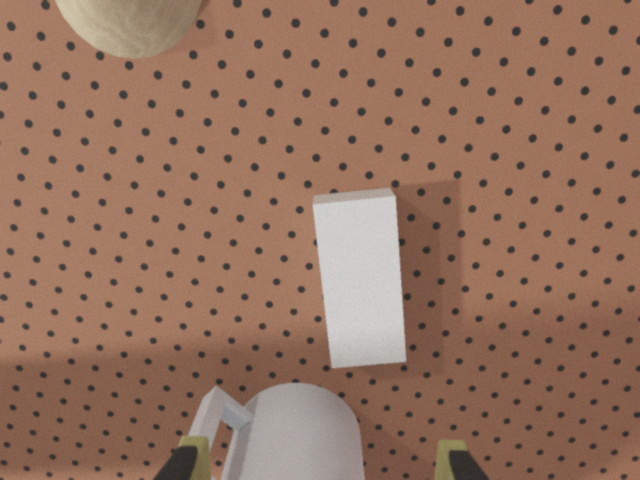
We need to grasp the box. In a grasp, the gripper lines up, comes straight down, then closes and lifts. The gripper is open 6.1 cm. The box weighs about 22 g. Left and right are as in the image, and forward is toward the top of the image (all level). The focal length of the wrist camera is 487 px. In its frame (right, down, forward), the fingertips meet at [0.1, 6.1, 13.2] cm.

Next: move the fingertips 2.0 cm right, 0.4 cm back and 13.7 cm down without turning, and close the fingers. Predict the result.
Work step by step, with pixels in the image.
Open fingertips: [305, 284] and [417, 285]
Their height above the table: 1.6 cm
Way in: clear.
The fingers overlap it by 0.7 cm from their tips.
Width at the pads: 4.3 cm
Once gripped, the pads press on it about 5° from head-on.
Weight: about 22 g
Center of mass: [360, 279], 0.1 cm horizontally from the middle of where it's gripped
The pads can hold that.
Answer: It's held firmly, and lifts cleanly.
